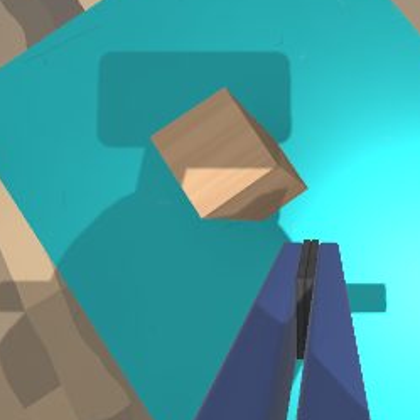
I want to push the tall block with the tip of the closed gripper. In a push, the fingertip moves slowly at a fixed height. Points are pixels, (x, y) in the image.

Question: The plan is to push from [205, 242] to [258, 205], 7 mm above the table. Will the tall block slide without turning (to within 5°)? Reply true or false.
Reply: false

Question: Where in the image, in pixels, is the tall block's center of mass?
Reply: [248, 169]

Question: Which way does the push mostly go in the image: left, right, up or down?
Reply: right
